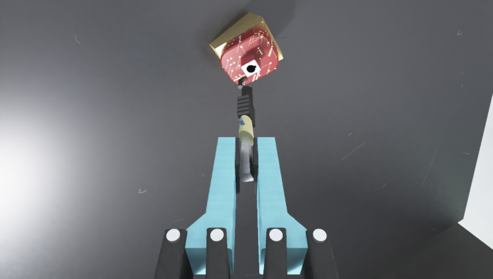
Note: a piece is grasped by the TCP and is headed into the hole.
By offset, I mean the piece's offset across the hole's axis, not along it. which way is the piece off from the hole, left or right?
left
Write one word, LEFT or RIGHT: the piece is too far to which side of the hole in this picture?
LEFT
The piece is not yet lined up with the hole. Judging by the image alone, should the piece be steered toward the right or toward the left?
Toward the right
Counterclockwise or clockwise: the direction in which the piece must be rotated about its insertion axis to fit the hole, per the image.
counterclockwise
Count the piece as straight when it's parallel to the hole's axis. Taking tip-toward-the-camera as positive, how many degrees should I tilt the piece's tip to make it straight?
-11 degrees
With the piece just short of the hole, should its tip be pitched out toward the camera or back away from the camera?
Back away from the camera
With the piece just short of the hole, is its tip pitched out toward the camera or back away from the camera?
Out toward the camera
